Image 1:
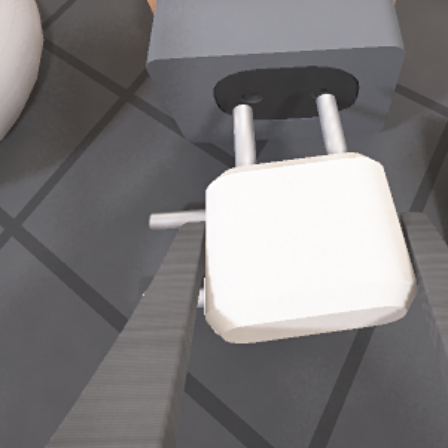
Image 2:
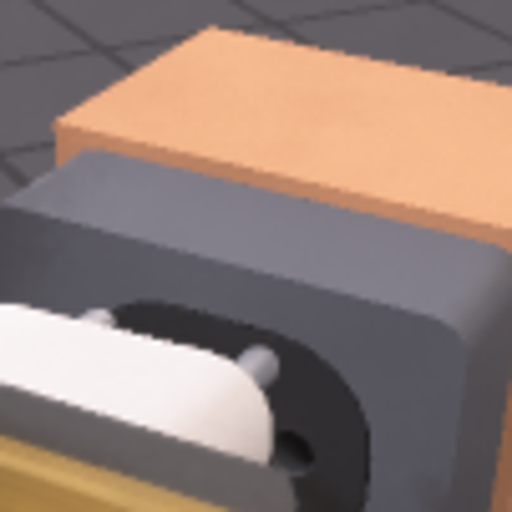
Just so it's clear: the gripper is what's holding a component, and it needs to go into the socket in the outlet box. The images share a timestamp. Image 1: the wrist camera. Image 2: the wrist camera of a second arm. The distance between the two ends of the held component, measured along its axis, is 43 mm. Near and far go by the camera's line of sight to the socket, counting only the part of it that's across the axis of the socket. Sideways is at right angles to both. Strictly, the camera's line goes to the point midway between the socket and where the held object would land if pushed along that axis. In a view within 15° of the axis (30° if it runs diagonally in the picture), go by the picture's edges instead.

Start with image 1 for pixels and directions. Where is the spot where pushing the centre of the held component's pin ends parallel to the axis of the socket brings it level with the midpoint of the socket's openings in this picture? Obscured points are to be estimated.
[282, 64]
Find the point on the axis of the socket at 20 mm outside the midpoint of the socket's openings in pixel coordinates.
[290, 171]
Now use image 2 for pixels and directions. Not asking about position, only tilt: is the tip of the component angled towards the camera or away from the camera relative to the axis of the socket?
away
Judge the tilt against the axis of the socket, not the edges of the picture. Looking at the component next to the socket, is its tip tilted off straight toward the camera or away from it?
Its tip is tilted off away from the camera.
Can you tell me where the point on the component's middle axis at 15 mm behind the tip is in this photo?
[123, 388]
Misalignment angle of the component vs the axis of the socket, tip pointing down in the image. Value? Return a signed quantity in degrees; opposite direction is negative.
2
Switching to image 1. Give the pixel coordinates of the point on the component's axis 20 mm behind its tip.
[295, 187]
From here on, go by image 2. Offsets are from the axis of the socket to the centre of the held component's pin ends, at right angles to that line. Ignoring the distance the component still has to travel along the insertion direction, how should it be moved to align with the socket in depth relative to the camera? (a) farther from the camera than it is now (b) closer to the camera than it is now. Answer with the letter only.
a
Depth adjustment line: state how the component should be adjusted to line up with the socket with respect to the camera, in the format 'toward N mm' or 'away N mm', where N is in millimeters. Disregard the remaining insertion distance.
away 14 mm
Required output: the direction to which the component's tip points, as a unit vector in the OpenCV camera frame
[0.37, -0.32, 0.87]
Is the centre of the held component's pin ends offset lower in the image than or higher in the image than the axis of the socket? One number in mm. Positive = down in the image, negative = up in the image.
-10
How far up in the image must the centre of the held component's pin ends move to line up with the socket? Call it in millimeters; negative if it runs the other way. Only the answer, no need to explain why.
-10
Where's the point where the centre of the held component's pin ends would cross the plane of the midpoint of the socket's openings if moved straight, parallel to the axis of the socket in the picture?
[222, 306]
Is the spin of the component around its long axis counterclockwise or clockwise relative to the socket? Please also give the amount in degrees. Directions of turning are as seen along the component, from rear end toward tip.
0°
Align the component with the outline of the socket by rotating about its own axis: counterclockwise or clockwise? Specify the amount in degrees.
0°
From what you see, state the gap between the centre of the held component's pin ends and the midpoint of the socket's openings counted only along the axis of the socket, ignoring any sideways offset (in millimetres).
10
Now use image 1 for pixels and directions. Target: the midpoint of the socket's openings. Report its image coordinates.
[286, 96]
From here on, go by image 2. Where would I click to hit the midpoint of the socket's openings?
[219, 431]
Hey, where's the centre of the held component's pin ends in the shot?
[180, 345]
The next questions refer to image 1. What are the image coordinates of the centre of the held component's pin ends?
[284, 103]
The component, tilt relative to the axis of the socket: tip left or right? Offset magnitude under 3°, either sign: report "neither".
left
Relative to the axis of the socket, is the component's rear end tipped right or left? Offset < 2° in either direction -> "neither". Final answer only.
right
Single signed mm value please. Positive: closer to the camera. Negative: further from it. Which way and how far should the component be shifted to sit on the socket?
-17
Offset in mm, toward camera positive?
17 mm
